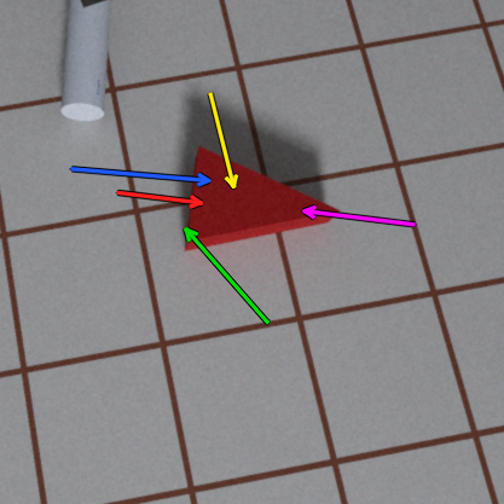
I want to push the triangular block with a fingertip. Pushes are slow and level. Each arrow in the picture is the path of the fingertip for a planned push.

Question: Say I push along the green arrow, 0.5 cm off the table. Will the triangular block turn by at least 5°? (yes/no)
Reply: yes
